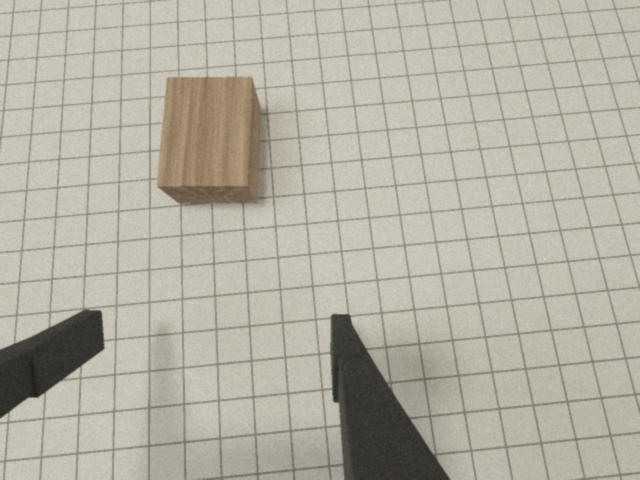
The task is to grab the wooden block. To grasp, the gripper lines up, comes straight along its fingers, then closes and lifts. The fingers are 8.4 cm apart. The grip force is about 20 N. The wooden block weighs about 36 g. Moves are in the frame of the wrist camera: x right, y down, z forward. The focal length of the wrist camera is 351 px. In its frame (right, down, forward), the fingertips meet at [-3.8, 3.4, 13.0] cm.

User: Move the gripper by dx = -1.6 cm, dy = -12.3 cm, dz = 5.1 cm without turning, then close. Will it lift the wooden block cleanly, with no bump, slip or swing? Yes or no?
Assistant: No
